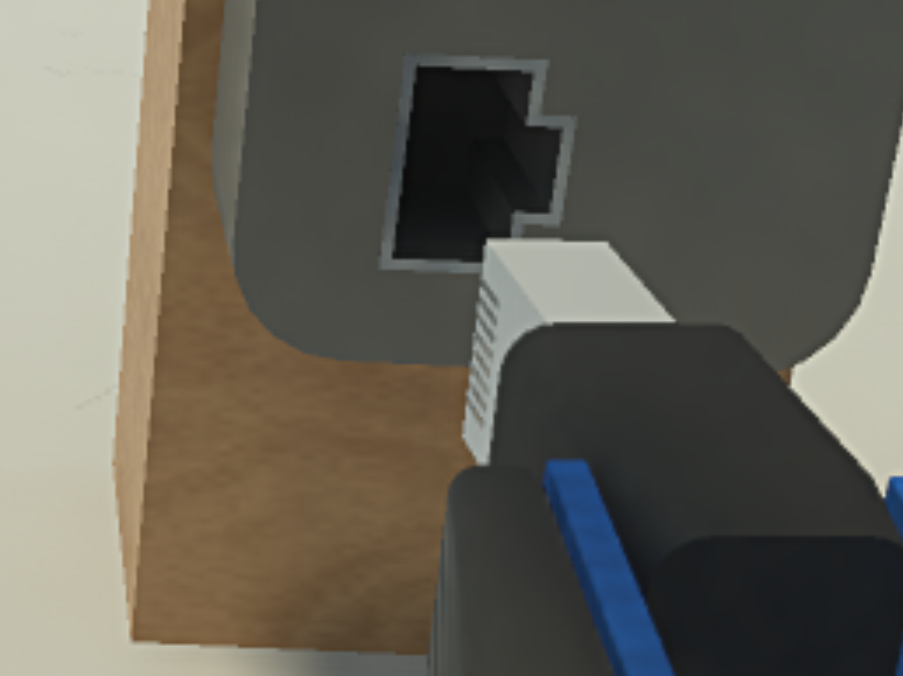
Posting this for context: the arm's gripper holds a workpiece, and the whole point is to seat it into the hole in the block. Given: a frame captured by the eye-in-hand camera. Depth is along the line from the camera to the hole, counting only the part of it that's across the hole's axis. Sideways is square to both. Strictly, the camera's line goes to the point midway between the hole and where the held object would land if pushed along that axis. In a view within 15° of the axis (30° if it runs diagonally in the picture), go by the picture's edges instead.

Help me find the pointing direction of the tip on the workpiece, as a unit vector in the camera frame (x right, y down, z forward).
[-0.08, -0.42, 0.90]
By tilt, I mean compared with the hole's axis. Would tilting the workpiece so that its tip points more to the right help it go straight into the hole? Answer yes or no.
yes
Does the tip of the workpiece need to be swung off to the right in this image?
Yes.
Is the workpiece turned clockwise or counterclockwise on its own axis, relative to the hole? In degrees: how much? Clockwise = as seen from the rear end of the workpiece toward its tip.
Counterclockwise, 1°
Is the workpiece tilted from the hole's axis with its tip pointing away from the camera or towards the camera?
Towards
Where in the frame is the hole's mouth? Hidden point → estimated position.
[461, 166]
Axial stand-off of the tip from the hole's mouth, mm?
14.7 mm
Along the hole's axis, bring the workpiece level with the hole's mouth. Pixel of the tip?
[484, 248]
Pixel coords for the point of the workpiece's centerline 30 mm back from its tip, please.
[710, 591]
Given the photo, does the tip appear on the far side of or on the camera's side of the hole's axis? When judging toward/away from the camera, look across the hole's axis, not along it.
Far side
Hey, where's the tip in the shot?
[531, 338]
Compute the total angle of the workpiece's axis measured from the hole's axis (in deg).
4°
